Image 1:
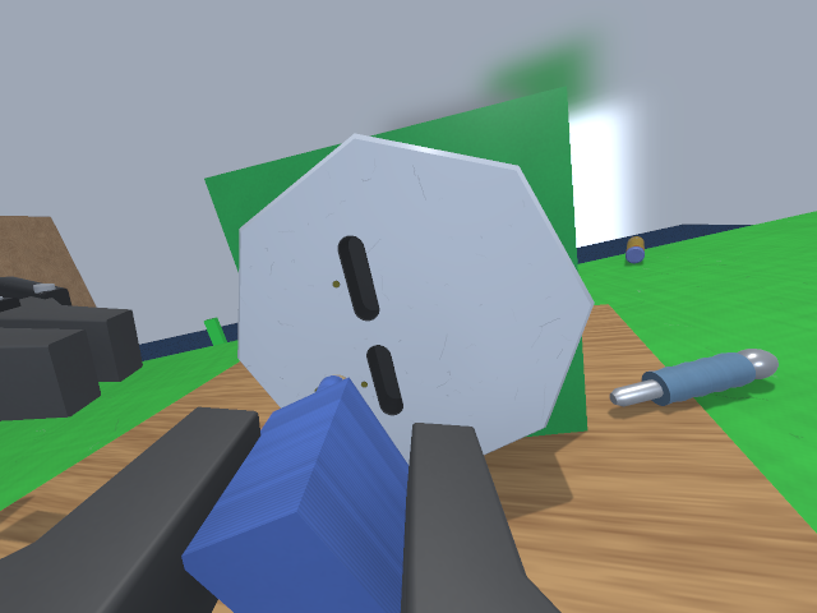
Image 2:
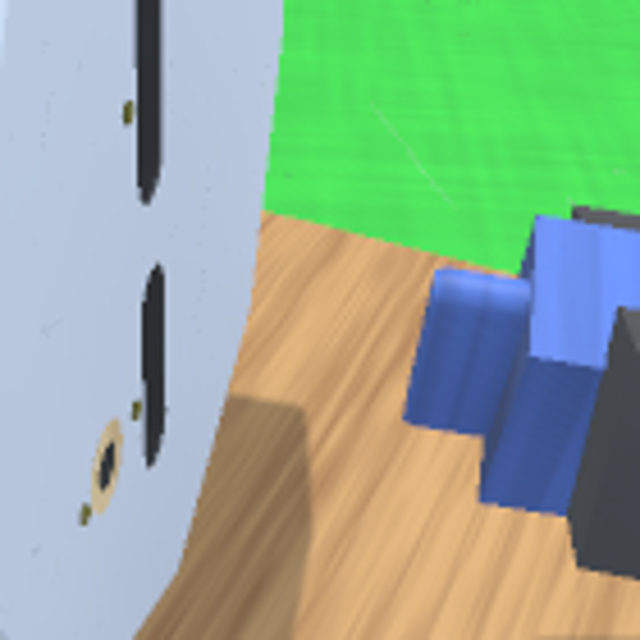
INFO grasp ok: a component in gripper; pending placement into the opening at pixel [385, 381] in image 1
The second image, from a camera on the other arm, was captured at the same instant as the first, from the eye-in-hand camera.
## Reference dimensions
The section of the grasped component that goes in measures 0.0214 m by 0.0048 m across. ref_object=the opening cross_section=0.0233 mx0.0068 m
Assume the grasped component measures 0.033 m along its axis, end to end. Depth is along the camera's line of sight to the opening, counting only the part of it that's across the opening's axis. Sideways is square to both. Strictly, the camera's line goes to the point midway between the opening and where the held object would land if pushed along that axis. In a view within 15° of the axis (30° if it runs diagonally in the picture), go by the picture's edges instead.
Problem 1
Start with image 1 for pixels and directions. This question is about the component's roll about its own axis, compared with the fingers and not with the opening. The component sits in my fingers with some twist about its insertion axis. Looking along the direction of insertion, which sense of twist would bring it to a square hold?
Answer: Clockwise
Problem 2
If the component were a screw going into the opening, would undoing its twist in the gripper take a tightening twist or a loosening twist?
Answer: It would take a tightening twist of 31.7 degrees.
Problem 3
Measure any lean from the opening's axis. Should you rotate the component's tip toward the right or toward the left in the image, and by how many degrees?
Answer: Toward the right, 5.1°
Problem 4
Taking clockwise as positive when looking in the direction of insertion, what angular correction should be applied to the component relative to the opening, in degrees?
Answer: 15.7°
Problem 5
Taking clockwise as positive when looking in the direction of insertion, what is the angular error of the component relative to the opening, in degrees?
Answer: -15.7°
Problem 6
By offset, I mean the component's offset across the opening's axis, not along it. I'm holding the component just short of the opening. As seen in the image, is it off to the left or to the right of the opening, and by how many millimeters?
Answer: To the left, 4.3 mm
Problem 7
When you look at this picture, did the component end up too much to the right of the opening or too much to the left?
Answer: left
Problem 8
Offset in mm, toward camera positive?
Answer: 6.5 mm
